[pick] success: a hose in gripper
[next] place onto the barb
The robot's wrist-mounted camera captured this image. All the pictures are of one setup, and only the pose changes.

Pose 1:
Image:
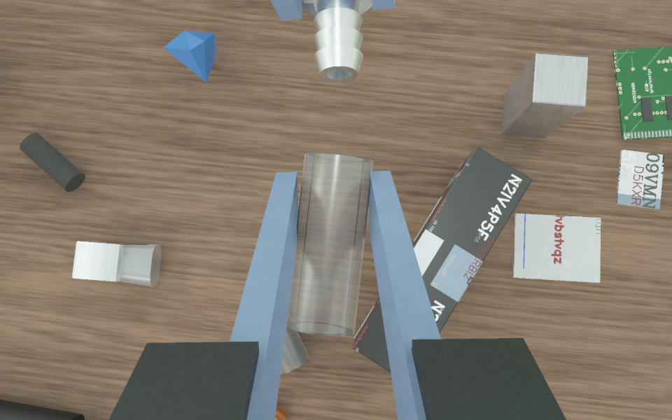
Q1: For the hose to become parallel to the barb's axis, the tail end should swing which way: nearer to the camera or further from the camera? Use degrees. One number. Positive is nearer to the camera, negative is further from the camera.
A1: 11
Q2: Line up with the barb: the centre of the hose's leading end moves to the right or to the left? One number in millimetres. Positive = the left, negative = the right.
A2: 0
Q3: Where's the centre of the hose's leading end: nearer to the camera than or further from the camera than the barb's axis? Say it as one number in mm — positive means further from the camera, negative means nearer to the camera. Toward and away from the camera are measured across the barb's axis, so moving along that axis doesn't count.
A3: 6
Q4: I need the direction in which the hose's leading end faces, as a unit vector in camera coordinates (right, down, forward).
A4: [0.11, -0.99, 0.01]

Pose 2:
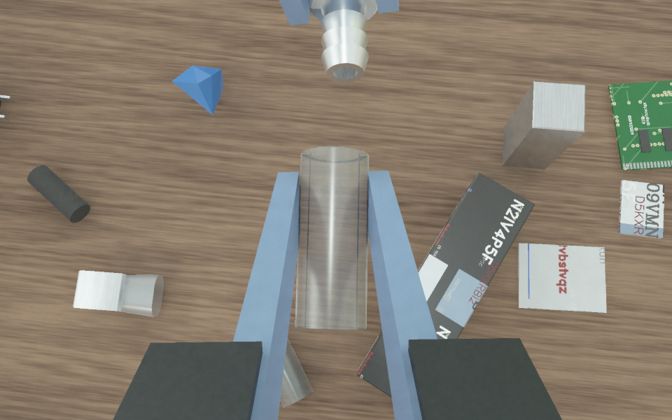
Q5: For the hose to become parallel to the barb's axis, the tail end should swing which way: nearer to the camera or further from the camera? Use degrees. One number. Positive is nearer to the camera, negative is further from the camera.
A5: 8
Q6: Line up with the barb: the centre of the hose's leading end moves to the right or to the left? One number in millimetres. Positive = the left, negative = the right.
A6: -3
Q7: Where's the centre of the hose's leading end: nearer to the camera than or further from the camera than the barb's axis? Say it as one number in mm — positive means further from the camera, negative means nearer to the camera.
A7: 5
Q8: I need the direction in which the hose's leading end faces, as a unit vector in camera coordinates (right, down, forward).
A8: [0.02, -0.99, 0.16]

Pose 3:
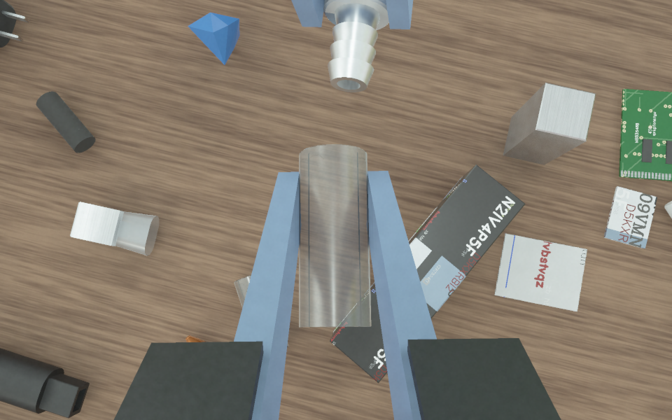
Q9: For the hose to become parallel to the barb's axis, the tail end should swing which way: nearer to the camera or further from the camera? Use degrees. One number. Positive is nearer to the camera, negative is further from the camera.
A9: -1
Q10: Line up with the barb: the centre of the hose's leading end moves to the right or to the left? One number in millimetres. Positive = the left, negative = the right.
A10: -2
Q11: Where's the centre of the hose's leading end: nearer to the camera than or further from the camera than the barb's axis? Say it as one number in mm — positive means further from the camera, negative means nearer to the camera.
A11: -1
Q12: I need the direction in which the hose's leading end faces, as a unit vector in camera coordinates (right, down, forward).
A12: [-0.01, -0.98, 0.20]
